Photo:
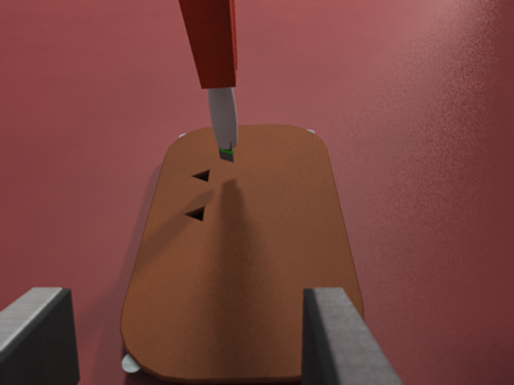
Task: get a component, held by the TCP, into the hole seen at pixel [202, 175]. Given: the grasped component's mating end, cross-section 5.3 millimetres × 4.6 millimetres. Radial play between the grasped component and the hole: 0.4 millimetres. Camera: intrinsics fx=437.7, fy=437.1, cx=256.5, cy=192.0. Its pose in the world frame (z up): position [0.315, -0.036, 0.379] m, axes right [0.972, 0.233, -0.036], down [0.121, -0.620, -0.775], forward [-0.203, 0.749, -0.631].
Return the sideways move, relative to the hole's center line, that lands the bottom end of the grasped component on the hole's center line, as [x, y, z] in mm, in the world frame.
[-8.9, -2.8, 0.0]

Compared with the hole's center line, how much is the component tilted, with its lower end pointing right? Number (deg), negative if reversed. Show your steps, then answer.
Lower end at (229, 158)
20 mm back along its center line: (222, 104)
If it were straight, that would be at (224, 103)
The difference has a component of 2.3 px left
At about 3.34 px/mm, that's 2.3 / 3.34 = 0.7 mm
Its back end leans asin(0.7 / 20) = 2° that way, so its lower end points right
So: 2

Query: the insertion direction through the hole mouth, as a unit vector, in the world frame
[0.00, 0.00, -1.00]

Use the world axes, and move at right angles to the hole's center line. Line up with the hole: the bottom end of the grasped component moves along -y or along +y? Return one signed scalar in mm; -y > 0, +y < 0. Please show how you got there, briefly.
Move right ≈ -9.3 mm, along [0.93, 0.37, 0.00]
Move to the far side ≈ 0.6 mm, along [-0.37, 0.93, 0.00]
y: -9.3 × 0.37 + 0.6 × 0.93 = -2.9 mm
So: 2.9

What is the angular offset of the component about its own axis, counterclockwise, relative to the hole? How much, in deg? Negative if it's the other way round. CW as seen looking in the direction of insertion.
0

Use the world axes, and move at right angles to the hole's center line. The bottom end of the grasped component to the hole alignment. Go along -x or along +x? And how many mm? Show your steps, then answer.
Move right ≈ -9.3 mm, along [0.93, 0.37, 0.00]
Move to the far side ≈ 0.6 mm, along [-0.37, 0.93, 0.00]
x: -9.3 × 0.93 + 0.6 × -0.37 = -8.9 mm
So: -x, 8.9 mm

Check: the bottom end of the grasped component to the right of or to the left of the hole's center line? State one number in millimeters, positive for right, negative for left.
9.3

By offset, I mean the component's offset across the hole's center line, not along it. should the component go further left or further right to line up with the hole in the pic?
further left

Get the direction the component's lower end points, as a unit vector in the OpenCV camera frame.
[0.07, 0.75, 0.65]

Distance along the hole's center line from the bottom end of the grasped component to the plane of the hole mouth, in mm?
6.3 mm

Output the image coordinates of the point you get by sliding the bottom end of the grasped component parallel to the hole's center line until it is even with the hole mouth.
(230, 173)

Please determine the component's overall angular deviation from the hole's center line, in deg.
2 degrees

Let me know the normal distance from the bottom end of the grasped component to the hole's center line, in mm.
9.4 mm
